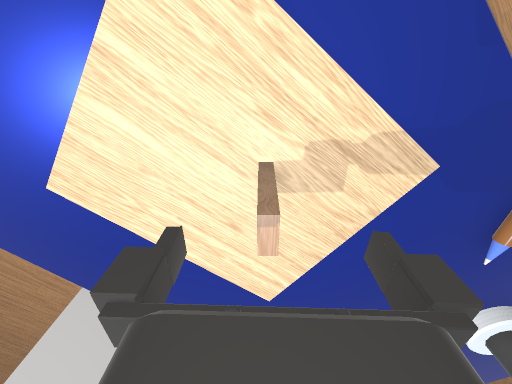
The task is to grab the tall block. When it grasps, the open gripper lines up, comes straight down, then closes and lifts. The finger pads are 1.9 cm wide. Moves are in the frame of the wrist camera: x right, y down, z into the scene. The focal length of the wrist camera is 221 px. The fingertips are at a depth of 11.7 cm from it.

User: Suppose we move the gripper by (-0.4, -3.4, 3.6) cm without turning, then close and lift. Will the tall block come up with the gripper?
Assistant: No

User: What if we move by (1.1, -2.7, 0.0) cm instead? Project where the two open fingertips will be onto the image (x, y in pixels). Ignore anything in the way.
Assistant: (204, 189) and (387, 193)

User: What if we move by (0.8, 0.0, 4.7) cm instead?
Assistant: (215, 225) and (346, 229)

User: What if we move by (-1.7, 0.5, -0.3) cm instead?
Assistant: (148, 251) and (337, 256)

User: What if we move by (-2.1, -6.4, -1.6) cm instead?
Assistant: (128, 108) and (340, 112)
